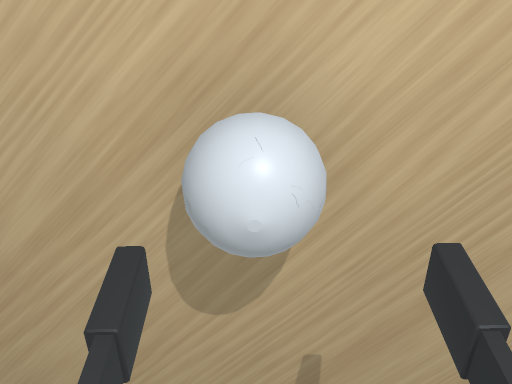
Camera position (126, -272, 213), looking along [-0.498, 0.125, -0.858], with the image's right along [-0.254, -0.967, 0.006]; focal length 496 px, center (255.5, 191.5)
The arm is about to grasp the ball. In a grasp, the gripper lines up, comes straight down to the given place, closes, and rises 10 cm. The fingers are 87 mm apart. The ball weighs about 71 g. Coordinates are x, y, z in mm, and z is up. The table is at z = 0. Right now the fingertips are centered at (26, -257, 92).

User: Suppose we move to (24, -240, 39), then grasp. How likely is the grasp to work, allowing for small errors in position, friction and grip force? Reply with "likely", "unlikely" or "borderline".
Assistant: borderline

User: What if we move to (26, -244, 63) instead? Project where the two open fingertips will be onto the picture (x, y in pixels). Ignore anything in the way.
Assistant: (130, 226) and (367, 224)

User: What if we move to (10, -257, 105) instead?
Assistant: (160, 339) and (444, 336)
